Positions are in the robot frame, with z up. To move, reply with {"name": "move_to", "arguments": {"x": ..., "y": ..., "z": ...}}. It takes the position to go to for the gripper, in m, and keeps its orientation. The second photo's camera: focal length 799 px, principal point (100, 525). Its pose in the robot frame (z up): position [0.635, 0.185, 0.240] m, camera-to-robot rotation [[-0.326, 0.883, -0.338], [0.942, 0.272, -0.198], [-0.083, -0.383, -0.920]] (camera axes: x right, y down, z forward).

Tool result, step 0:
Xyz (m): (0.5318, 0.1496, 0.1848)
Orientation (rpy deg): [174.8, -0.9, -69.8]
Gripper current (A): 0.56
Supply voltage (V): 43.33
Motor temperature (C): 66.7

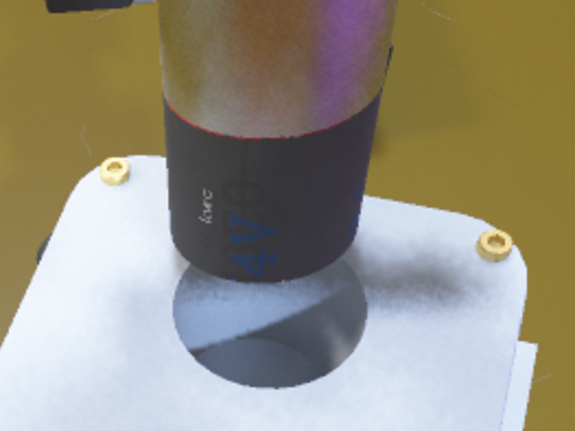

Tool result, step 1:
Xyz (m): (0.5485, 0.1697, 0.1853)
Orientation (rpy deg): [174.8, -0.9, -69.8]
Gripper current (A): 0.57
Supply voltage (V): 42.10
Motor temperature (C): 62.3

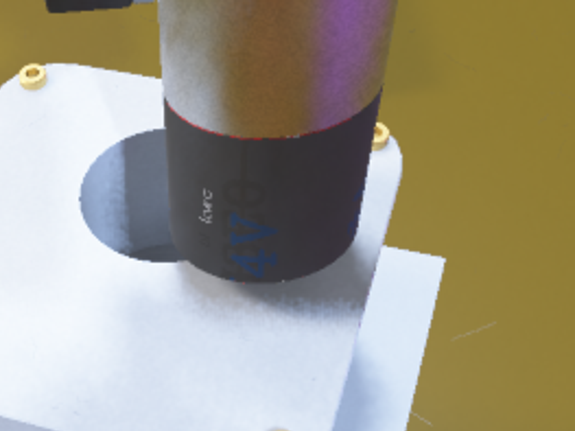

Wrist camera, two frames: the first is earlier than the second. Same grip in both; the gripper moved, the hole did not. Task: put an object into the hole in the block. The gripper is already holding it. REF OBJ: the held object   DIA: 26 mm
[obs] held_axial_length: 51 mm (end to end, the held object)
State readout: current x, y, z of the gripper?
(0.5485, 0.1697, 0.1853)
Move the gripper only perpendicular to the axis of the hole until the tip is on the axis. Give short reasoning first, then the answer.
Now at (0.5485, 0.1697, 0.1853)
Move by (-0.0056, -0.0159, 0.0000)
x: 0.5485 - 0.0056 = 0.5429
y: 0.1697 - 0.0159 = 0.1538
z: 0.1853 + 0.0000 = 0.1853
So: {"name": "move_to", "arguments": {"x": 0.5429, "y": 0.1538, "z": 0.1853}}
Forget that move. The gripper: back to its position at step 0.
{"name": "move_to", "arguments": {"x": 0.5318, "y": 0.1496, "z": 0.1848}}
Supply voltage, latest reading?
42.10 V
